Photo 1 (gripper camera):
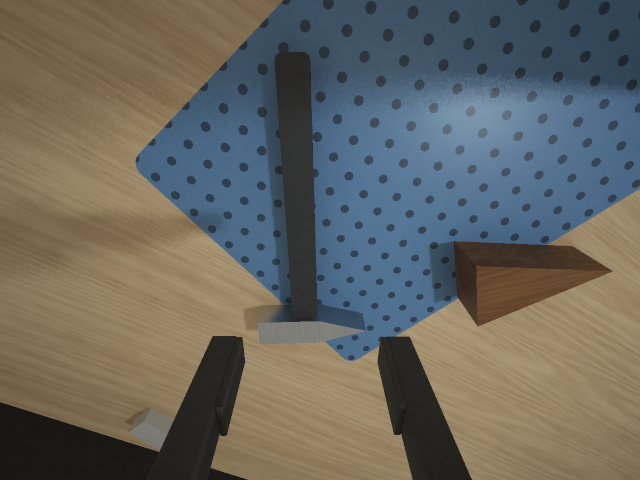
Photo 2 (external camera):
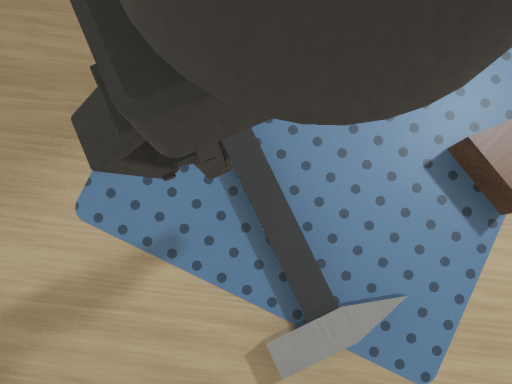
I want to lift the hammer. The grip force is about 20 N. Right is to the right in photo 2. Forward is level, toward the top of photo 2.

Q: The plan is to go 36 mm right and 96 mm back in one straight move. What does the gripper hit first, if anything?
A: Nothing
